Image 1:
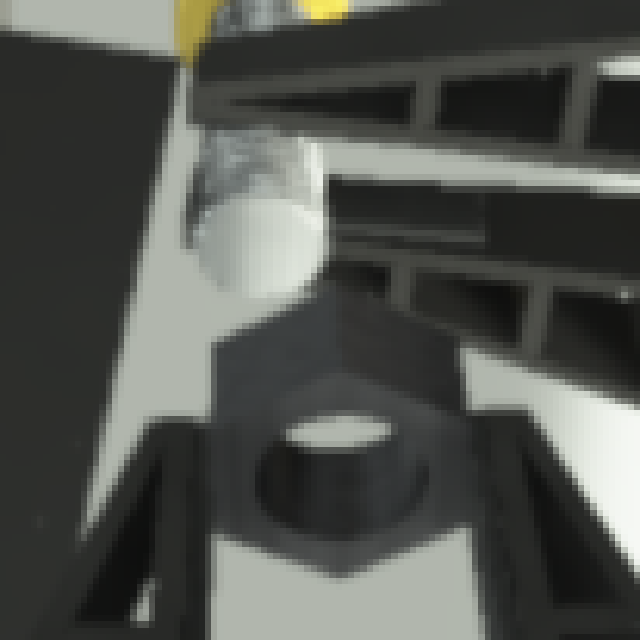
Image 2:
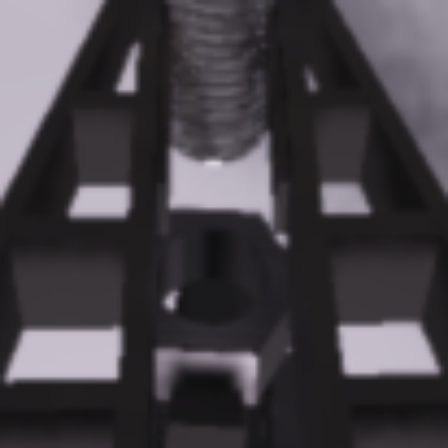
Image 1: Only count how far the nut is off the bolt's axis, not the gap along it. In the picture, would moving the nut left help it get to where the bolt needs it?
Yes
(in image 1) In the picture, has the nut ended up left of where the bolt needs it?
No
